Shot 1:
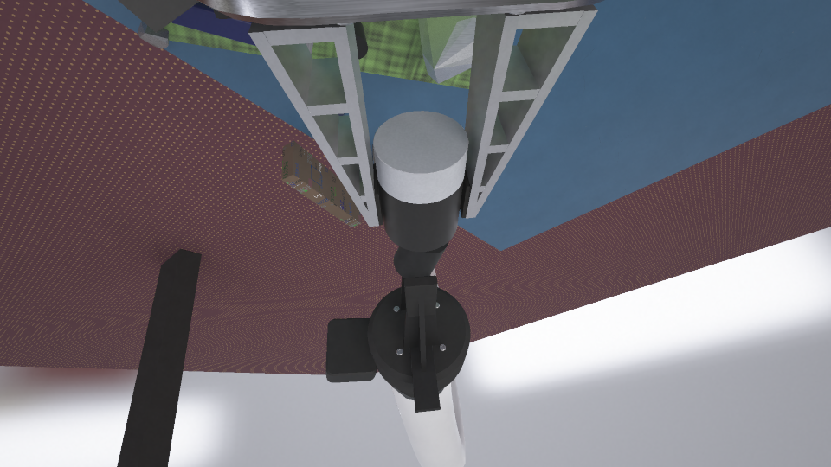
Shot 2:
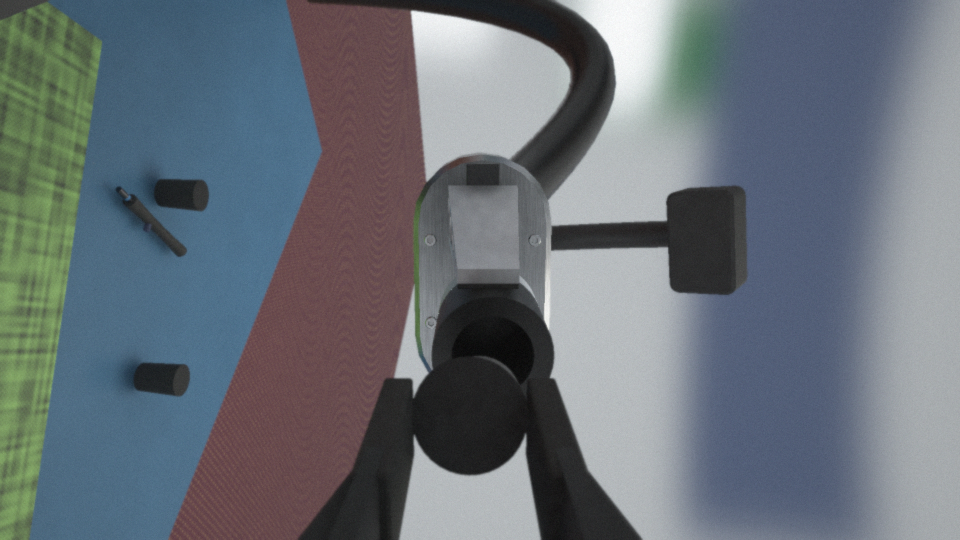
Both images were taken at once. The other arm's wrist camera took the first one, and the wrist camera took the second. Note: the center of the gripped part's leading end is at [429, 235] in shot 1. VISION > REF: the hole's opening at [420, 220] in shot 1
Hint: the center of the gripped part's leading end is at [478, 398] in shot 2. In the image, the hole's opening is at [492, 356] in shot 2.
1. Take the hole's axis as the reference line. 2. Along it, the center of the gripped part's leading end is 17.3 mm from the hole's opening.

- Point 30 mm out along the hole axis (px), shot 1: [420, 256]
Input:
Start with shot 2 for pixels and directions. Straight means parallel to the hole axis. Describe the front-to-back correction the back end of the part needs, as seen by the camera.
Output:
Leaning away from the camera
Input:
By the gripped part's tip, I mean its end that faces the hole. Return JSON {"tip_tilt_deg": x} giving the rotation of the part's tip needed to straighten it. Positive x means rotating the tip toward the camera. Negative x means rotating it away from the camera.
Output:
{"tip_tilt_deg": 16}
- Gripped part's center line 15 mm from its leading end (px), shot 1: [420, 250]
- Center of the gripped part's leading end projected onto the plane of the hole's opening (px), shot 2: [477, 373]
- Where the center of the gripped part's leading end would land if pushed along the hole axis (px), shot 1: [430, 212]
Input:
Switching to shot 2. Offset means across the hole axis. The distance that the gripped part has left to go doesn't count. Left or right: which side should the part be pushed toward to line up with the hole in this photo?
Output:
right
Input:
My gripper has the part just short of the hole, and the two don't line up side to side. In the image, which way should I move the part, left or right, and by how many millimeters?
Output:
Right, 4.3 mm
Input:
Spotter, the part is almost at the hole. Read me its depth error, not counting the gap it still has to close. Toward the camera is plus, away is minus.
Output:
-4.4 mm
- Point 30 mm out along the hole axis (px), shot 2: [497, 400]
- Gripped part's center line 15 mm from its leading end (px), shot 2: [474, 406]
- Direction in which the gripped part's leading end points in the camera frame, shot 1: [0.26, -0.53, -0.81]
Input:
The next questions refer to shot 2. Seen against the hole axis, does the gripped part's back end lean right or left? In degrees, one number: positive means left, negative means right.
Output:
3
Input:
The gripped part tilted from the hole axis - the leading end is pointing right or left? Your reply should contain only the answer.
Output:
Right
